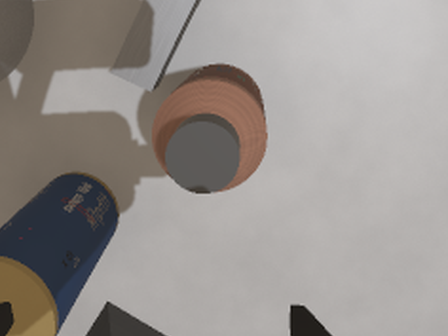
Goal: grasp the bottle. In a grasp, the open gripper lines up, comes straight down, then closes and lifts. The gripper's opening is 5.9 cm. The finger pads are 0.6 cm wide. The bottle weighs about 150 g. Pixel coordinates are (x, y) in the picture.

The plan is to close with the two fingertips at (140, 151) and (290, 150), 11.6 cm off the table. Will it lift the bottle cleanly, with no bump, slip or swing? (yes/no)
yes
